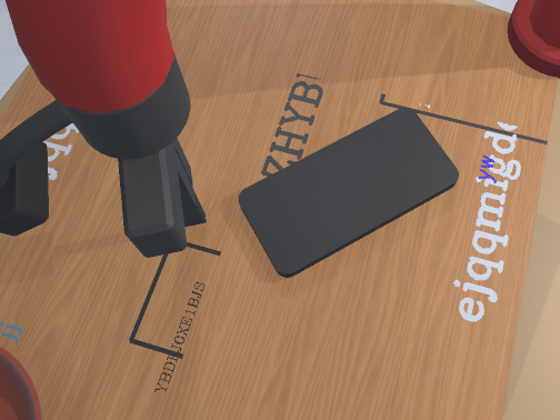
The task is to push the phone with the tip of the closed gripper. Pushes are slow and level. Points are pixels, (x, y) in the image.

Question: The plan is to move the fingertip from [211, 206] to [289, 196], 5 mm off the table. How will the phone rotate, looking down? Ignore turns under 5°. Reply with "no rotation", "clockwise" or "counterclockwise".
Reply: no rotation
